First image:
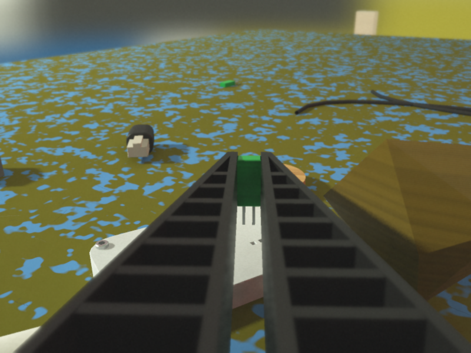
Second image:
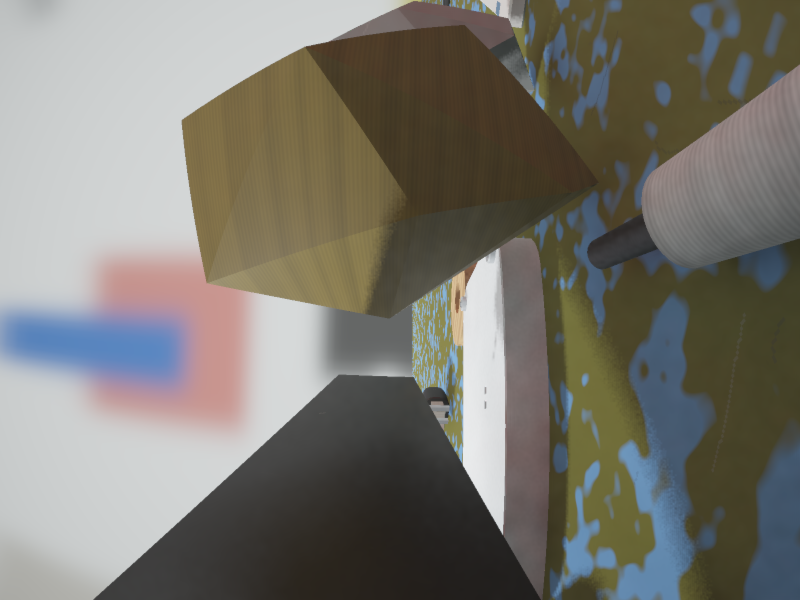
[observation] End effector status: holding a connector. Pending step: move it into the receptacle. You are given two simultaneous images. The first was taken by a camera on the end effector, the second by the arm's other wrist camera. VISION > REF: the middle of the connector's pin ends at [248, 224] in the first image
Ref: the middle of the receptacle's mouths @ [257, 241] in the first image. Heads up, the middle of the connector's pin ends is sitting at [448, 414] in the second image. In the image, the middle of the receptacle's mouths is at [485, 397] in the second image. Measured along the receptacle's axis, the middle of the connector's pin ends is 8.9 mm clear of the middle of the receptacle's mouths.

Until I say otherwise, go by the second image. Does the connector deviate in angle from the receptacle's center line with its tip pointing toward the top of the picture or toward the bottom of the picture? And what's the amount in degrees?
0 deg
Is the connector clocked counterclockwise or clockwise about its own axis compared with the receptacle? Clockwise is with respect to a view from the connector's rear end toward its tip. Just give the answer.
Clockwise
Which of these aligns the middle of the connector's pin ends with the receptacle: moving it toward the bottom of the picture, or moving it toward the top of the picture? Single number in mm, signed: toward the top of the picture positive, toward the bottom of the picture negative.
4.2
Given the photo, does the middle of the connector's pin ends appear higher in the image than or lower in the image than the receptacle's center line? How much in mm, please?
Lower, 4.2 mm
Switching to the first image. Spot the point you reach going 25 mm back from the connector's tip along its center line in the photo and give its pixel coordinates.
[249, 159]
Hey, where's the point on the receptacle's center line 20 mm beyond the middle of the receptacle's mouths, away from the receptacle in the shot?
[258, 193]
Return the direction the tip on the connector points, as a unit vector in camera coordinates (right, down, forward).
[0.00, 0.92, 0.39]
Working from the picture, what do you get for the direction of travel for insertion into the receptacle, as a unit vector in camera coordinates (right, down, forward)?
[0.00, 0.92, 0.39]
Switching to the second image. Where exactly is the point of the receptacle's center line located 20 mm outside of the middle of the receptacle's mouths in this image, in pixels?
[401, 396]
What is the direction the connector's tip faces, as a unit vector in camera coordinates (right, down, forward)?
[1.00, 0.03, 0.01]
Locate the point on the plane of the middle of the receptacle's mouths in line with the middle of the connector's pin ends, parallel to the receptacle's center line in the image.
[485, 414]
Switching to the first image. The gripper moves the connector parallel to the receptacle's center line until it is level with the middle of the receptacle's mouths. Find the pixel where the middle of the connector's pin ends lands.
[248, 245]
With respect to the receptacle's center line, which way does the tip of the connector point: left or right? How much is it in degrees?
0 deg
